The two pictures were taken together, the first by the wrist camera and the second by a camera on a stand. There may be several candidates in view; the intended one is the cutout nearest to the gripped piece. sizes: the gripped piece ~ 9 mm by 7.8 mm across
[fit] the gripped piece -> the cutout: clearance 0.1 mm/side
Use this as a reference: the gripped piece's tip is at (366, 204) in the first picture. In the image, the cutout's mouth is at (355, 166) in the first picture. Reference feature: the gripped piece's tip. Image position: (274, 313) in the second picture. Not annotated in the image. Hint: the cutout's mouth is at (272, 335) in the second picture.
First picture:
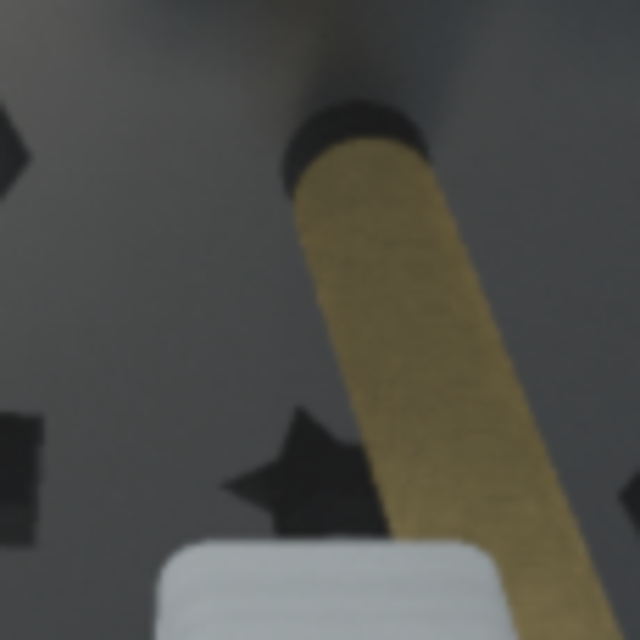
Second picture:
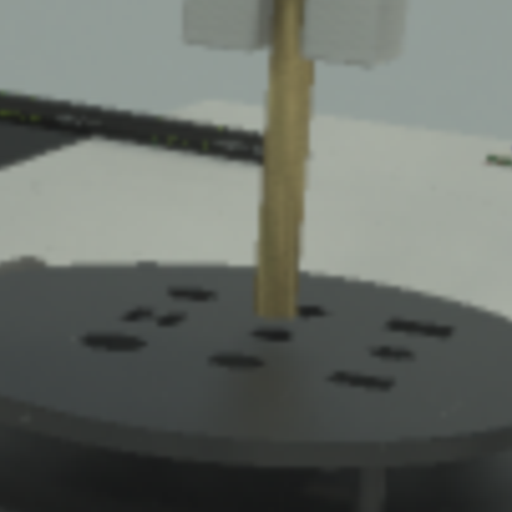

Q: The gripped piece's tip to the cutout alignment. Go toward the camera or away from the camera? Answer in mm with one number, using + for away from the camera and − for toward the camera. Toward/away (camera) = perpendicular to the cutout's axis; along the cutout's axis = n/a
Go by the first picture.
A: +0.1
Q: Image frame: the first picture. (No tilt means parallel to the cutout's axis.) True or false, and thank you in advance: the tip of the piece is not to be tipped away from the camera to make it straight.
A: True
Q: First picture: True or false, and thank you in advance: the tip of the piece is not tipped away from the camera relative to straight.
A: False
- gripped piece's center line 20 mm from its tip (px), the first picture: (439, 406)
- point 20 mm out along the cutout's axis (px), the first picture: (422, 373)
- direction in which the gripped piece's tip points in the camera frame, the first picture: [-0.01, -0.34, 0.94]
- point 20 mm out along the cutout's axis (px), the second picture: (281, 225)
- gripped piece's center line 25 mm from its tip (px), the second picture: (283, 176)
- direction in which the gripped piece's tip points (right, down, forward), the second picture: [-0.09, 0.95, 0.29]
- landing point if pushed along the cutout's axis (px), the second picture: (272, 335)
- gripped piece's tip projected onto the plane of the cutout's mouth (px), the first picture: (354, 165)
